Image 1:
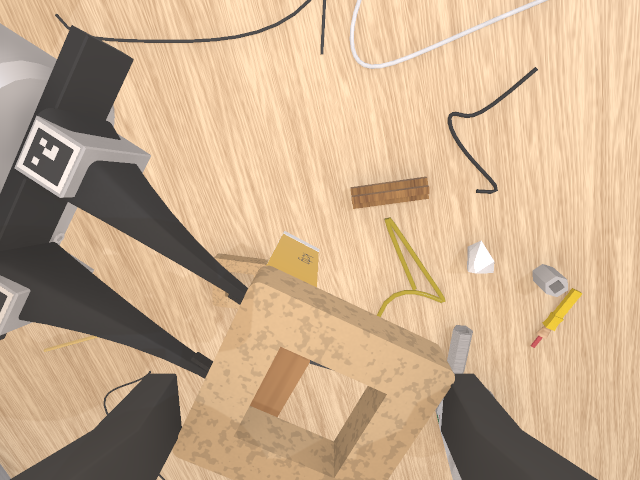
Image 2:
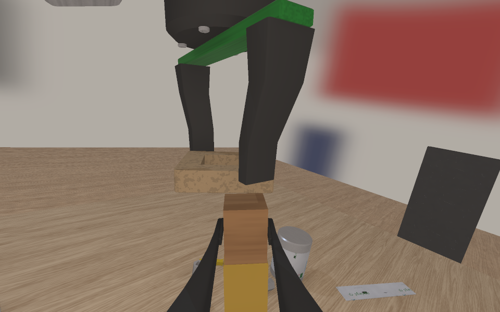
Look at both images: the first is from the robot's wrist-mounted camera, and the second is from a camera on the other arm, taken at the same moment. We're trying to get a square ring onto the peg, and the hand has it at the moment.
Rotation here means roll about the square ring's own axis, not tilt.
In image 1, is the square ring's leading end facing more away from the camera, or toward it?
away

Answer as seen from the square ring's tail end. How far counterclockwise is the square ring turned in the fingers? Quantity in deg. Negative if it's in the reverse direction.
-26
